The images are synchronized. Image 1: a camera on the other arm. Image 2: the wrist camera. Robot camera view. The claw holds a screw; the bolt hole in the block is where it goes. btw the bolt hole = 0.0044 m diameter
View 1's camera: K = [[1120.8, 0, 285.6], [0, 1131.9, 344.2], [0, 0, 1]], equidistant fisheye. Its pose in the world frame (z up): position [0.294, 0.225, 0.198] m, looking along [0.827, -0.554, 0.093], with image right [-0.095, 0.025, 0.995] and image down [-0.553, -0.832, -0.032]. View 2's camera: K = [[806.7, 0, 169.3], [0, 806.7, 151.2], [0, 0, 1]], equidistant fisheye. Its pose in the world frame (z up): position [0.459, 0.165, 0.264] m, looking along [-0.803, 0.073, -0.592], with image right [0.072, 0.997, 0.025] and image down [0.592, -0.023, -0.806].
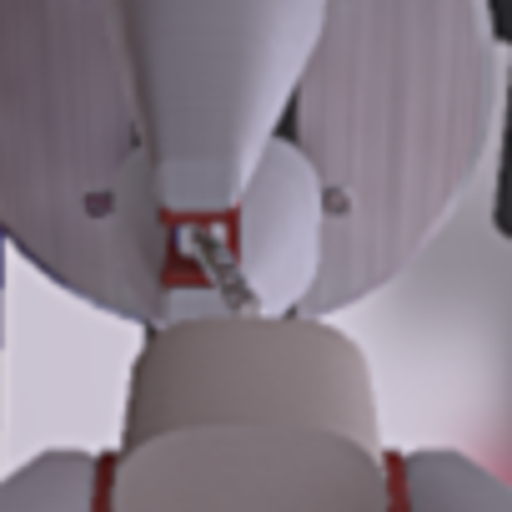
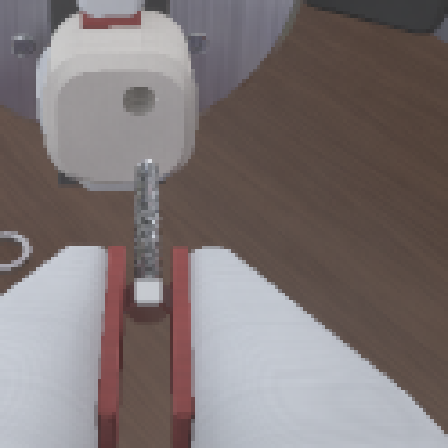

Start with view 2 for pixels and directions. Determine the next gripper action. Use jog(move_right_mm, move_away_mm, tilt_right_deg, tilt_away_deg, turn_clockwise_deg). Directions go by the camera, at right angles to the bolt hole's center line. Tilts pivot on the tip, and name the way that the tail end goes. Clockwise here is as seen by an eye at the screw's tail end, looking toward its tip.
jog(-0.2, -4.0, 4, -17, 0)
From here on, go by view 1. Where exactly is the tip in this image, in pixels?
(251, 315)
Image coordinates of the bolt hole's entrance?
(297, 383)
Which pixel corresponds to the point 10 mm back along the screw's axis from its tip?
(221, 267)
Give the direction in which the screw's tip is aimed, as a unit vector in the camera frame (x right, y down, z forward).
[0.32, 0.49, -0.81]
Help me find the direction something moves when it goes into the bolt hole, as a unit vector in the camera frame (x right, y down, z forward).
[0.03, 0.55, -0.83]
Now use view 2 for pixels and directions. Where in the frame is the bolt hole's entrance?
(139, 100)
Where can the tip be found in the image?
(147, 168)
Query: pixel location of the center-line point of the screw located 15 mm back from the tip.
(147, 273)
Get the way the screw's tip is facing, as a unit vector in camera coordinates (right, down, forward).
[-0.02, -0.76, 0.65]
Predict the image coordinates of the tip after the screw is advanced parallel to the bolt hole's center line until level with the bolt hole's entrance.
(143, 126)
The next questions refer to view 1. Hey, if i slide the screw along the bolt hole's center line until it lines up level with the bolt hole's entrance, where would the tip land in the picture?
(251, 377)
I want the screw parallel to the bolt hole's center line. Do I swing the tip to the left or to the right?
left
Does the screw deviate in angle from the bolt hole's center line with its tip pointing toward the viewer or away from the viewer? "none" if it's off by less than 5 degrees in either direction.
none
